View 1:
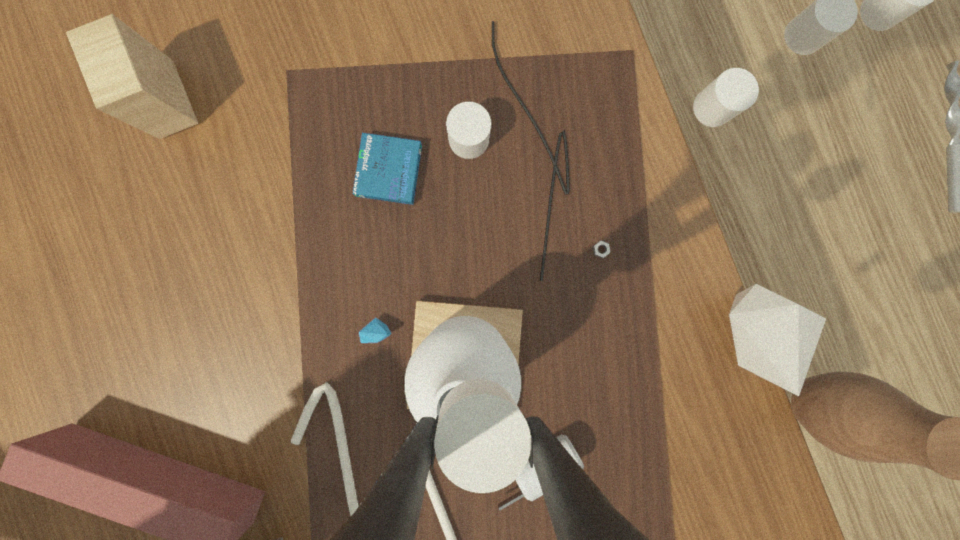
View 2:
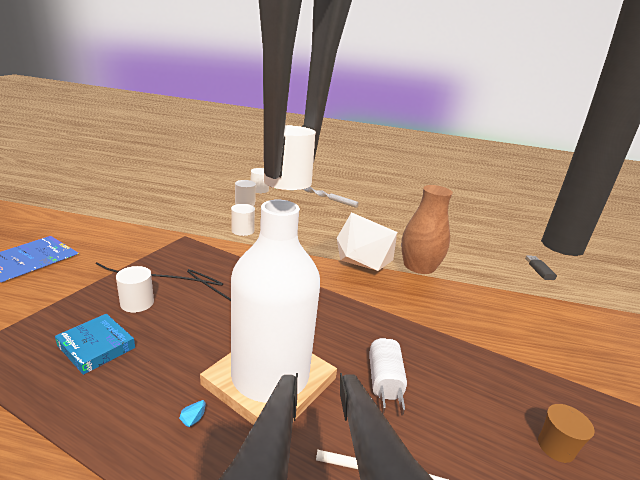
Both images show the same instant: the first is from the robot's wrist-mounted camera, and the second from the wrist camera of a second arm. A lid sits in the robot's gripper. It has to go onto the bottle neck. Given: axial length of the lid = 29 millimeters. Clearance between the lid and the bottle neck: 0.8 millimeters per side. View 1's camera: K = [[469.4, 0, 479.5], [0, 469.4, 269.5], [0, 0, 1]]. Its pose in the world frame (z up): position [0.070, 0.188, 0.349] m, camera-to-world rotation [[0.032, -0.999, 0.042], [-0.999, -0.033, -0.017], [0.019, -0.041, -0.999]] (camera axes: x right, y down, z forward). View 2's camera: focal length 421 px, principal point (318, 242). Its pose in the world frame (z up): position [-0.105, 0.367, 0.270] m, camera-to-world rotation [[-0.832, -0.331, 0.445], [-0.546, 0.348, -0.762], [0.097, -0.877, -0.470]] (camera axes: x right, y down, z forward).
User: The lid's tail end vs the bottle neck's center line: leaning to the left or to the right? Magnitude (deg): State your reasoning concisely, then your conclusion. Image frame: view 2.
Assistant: Leading end at (287, 182)
20 mm back along its center line: (289, 147)
If it were straight, that would be at (290, 147)
The difference has a component of 0.7 px to the left
At about 1.85 px/mm, that's 0.7 / 1.85 = 0.4 mm
Its tail end leans asin(0.4 / 20) = 1° that way, so its leading end points to the right
Final answer: left, 1 deg

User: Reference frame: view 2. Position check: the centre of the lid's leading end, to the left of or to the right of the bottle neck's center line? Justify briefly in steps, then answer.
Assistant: Leading end at (287, 182), bottle neck at (280, 206)
Gap along the axis ≈ 12.7 mm
Pushed straight on, it lands at (286, 203)
Its miss has a component of 5.8 px to the right
Scale that way ≈ 1.76 px/mm
Offset = 5.8 / 1.76 = 3.3 mm
Final answer: right

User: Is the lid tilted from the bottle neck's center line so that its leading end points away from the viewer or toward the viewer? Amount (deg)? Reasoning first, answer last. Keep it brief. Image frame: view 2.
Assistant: Leading end at (287, 182)
20 mm back along its center line: (289, 147)
If it were straight, that would be at (290, 147)
The difference has a component of 0.4 px away from the viewer
At about 0.51 px/mm, that's 0.4 / 0.51 = 0.8 mm
Its tail end leans asin(0.8 / 20) = 2° that way, so its leading end points toward the viewer
Final answer: toward, 2 deg

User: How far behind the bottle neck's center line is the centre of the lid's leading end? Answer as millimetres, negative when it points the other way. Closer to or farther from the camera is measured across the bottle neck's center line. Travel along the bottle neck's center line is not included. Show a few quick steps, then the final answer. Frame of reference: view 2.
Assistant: View 2: leading end at (287, 182), bottle neck at (280, 206)
View 1: leading end at (478, 418), bottle neck at (460, 410)
Let g be the gap along the axis, d the offset away from view 2's camera, and s the offset to the right in view 2
s ≈ 3.3 mm
In view 2 it looks 13.8 mm out along the axis: 0.92 g + 0.4 d = 13.8
In view 1 it looks 6.4 mm across the axis (right is positive): 0.78 d + 0.63 s = 6.4
Solving: g = 12.6 mm, d = 5.5 mm
Final answer: 5.5
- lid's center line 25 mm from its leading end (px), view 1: (482, 438)
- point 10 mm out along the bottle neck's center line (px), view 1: (459, 417)
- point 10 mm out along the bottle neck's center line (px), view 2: (281, 190)
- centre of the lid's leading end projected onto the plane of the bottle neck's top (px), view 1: (478, 409)
